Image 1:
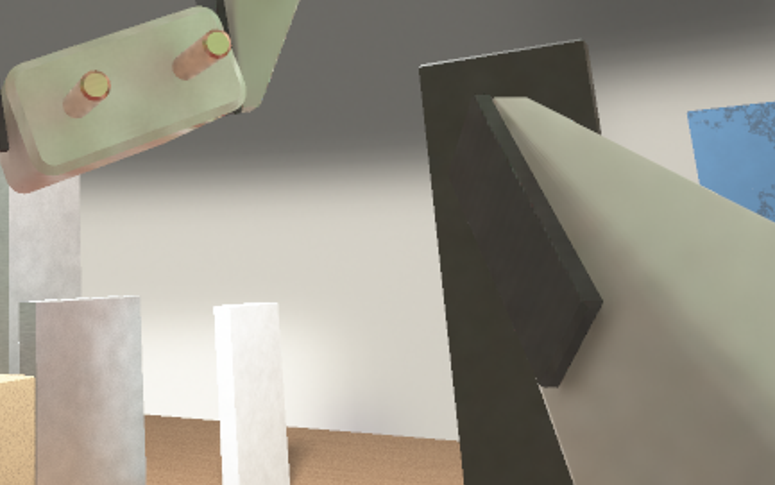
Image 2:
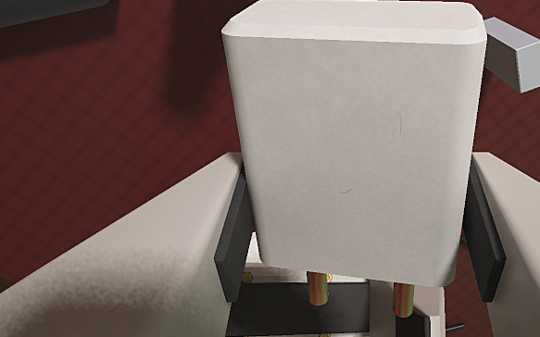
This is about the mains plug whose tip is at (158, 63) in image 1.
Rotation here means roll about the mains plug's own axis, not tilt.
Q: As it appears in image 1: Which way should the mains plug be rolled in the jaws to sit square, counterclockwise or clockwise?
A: clockwise

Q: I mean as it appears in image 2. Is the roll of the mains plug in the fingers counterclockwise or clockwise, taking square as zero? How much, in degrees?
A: clockwise, 10.4°

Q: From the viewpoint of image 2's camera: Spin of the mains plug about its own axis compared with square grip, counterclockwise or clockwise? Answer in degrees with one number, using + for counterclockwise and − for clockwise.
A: -10.4

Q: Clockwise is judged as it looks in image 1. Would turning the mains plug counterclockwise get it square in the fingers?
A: no

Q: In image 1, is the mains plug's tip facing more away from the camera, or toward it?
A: toward
